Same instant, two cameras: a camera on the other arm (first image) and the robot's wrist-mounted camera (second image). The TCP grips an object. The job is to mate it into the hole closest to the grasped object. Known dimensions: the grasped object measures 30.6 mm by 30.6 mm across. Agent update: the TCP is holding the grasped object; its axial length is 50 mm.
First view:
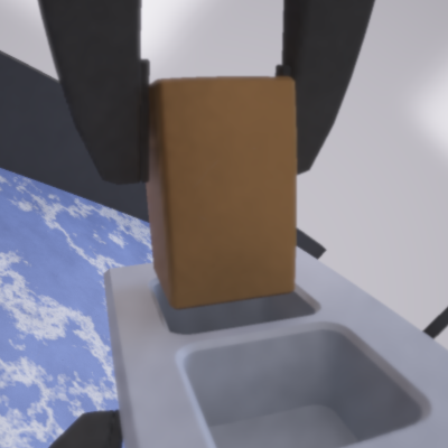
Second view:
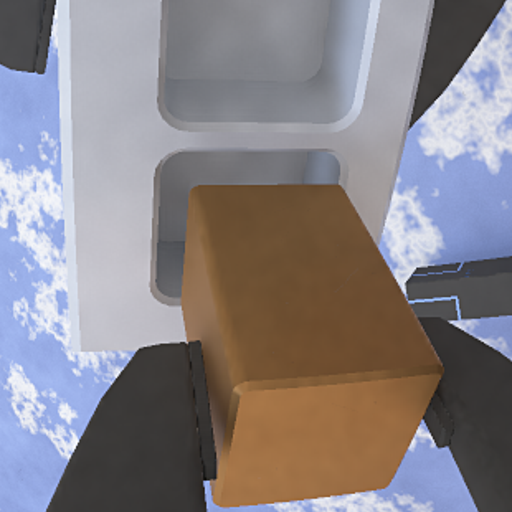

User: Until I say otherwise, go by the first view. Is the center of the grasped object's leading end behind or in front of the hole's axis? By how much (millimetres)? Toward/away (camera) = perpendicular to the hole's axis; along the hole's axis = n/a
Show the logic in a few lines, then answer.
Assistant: The first view: tip at (219, 280), hole at (228, 293)
The second view: tip at (259, 247), hole at (247, 232)
Let g be the gap along the axis, d the offset away from the first view's camera, and s the offset to the right in the first view
s ≈ -2.3 mm
In the first view it looks 3.4 mm out along the axis: 0.92 g + 0.39 d = 3.4
In the second view it looks 1.4 mm across the axis (right is positive): -0.6 d - 0.8 s = 1.4
Solving: g = 3.4 mm, d = 0.7 mm
So: Behind, 0.7 mm
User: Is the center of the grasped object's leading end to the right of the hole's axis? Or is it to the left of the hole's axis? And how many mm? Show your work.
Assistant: Tip at (219, 280), hole at (228, 293)
Gap along the axis ≈ 3.4 mm
Pushed straight in, it lands at (219, 292)
Its miss has a component of 8.6 px to the left
Scale that way ≈ 3.82 px/mm
Offset = 8.6 / 3.82 = 2.3 mm
So: Left, 2.3 mm
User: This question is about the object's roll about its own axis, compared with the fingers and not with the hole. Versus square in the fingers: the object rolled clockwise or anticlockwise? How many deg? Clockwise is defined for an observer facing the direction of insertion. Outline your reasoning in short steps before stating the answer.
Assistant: Across its tip, its midline runs from (164, 287) to (270, 273)
Square in the fingers, that would run from (165, 289) to (268, 271)
So it's rolled about 6° clockwise
So: Clockwise, 6°
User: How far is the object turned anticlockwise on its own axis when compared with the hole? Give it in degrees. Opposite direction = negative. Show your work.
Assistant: Across its tip, its midline runs from (164, 287) to (270, 273)
Matched to the hole, that would run from (164, 287) to (270, 273)
So it's rolled about 0°
So: 0
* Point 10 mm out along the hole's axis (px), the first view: (227, 256)
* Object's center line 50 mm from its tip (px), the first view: (209, 82)
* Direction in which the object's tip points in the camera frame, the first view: [0.06, 0.91, 0.41]
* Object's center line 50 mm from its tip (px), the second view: (325, 448)
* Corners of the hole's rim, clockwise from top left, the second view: (162, 154), (346, 154), (315, 296), (155, 302)
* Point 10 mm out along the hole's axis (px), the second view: (256, 262)
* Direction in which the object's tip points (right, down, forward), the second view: [-0.09, -0.51, 0.85]
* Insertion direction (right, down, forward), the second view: [-0.09, -0.52, 0.85]
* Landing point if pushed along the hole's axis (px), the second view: (255, 237)
